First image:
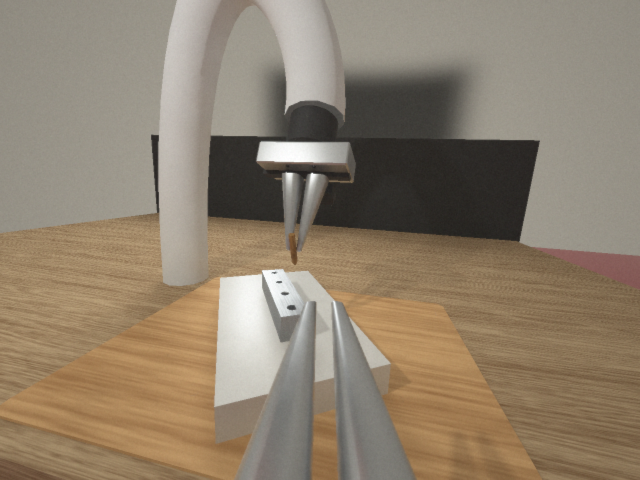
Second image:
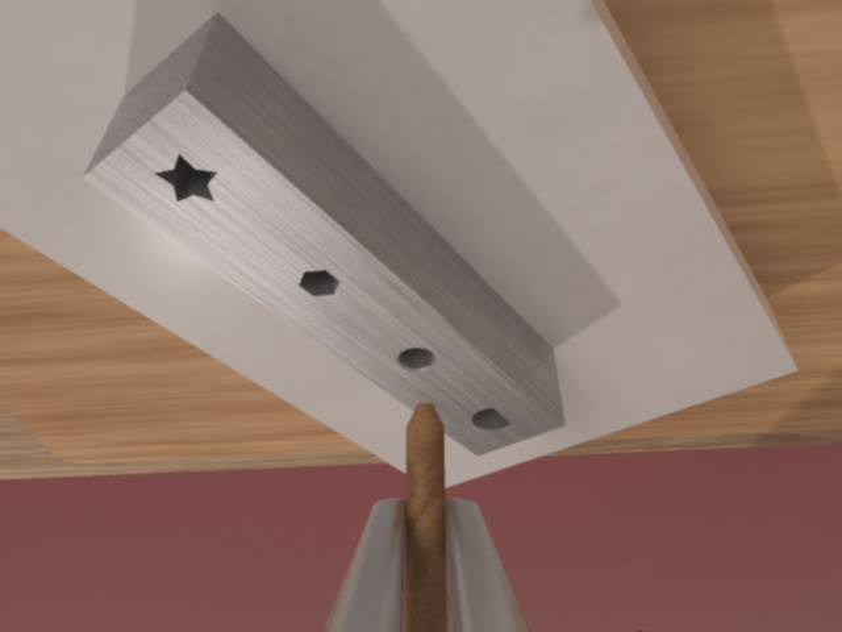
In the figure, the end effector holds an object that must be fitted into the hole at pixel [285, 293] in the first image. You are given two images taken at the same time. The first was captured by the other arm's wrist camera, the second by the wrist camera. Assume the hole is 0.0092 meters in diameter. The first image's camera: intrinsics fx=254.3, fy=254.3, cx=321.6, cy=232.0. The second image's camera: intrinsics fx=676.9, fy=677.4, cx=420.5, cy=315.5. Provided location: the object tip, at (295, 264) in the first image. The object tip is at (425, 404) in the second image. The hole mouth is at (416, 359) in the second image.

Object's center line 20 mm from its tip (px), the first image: (293, 251)
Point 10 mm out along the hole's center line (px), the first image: (285, 285)
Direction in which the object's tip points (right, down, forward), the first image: [0.04, 0.88, 0.48]
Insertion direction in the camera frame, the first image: [-0.05, 0.98, 0.19]
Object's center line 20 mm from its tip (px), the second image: (425, 507)
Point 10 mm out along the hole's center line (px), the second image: (416, 392)
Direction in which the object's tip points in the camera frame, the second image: [0.00, -0.93, 0.37]
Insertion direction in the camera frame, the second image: [0.00, -0.76, 0.64]
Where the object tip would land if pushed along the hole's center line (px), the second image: (424, 296)
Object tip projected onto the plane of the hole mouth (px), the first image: (294, 286)

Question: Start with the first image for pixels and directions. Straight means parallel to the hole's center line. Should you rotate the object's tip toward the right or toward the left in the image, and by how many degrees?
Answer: Toward the left, 7°

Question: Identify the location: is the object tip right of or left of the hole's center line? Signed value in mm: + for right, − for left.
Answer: 11.3

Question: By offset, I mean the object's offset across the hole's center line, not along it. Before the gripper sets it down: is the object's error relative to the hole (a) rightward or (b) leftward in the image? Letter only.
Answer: a

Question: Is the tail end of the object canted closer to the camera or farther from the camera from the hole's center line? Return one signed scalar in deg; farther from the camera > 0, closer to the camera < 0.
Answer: -17

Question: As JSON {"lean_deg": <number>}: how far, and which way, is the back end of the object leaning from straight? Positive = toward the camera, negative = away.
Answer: {"lean_deg": 17}

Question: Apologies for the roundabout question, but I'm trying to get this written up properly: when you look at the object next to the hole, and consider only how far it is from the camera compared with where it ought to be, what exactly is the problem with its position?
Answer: It's too far from the camera

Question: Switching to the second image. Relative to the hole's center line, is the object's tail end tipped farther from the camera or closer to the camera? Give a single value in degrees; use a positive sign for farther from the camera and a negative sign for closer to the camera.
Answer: 18

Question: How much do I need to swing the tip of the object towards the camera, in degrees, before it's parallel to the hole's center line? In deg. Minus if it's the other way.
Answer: -18
